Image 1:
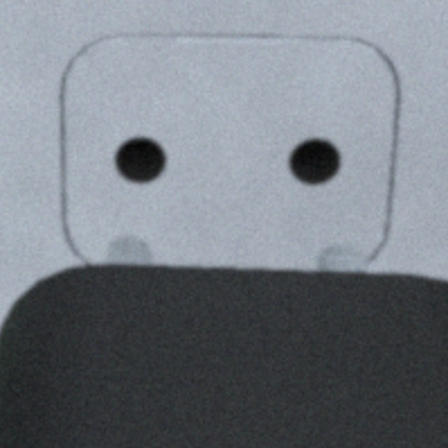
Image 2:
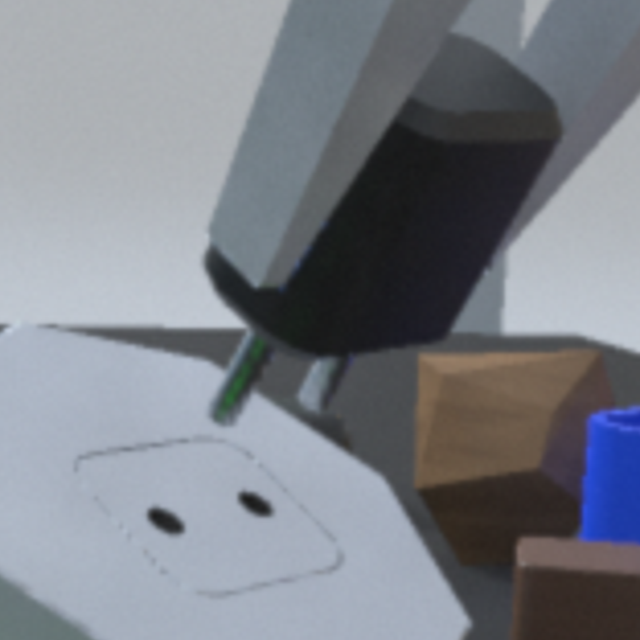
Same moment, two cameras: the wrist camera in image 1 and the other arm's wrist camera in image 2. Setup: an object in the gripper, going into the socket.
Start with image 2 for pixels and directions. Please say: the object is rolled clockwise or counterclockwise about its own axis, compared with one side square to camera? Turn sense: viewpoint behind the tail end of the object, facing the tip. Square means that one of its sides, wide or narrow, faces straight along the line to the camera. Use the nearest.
clockwise
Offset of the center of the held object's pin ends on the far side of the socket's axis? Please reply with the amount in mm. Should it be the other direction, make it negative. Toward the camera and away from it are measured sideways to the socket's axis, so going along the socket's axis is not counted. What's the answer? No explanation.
-1.0
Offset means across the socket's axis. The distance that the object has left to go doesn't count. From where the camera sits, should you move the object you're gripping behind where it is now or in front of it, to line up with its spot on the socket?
Behind
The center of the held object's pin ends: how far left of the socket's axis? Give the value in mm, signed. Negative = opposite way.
0.6
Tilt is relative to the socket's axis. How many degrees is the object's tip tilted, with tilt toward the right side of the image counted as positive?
2°
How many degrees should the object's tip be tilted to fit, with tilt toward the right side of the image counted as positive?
-2°
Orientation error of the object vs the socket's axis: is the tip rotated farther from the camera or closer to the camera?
farther
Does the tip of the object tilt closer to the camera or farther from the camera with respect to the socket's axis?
farther
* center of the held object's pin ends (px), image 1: (233, 257)
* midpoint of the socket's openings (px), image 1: (227, 161)
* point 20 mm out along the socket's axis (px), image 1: (249, 271)
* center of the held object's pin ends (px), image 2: (266, 411)
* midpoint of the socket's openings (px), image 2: (212, 512)
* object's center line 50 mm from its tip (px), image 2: (435, 101)
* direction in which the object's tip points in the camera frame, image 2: [-0.46, 0.81, 0.35]
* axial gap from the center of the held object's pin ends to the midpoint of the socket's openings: 17.9 mm
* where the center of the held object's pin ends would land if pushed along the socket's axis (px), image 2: (206, 513)
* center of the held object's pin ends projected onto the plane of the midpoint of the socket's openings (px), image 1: (216, 160)
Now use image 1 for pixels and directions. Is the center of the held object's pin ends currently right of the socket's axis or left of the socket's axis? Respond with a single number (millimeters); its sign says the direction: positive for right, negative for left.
-1.2
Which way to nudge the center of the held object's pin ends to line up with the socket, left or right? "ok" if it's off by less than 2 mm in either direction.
ok
